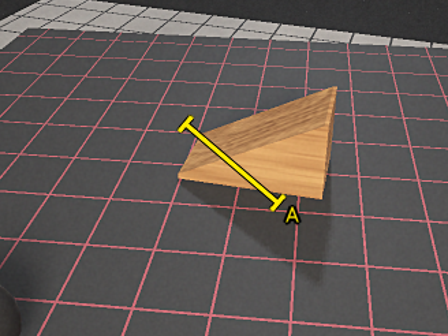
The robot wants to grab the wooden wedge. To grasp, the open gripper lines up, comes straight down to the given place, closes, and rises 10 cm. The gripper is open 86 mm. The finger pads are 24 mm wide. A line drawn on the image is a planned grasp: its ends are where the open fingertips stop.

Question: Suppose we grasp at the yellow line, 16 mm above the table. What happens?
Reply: It slips out of the fingers as they lift.
